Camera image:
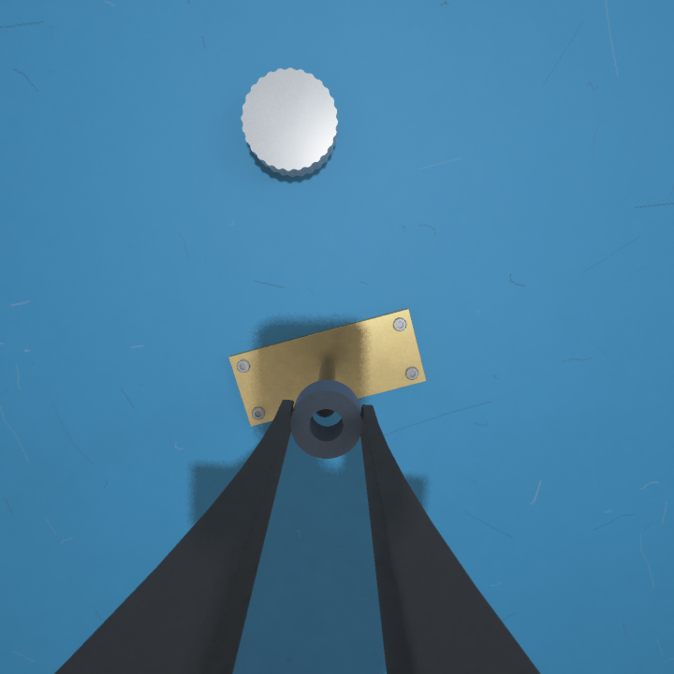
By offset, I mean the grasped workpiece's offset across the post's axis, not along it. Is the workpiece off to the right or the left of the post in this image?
The right
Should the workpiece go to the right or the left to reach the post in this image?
The left
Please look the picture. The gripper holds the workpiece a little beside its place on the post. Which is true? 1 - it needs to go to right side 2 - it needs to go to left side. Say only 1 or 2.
2
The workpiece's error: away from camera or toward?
Away from the camera.
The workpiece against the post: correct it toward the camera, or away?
toward the camera
